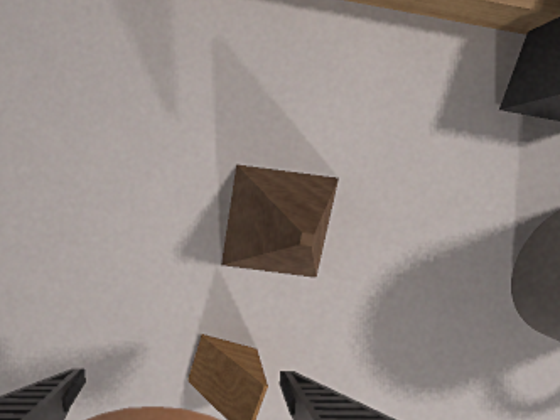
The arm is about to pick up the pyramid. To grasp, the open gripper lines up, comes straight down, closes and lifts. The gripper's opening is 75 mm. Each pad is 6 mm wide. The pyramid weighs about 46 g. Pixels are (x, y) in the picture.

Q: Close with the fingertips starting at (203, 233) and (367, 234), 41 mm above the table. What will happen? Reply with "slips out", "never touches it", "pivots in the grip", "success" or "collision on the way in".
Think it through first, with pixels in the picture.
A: Way in: clear.
The fingers overlap it by 26 mm from their tips.
Width at the pads: 24 mm
Once gripped, the pads press on it about 20° from head-on.
Weight: about 46 g
Center of mass: (283, 226), 1 mm horizontally from the middle of where it's gripped
The pads can hold that.
Answer: success
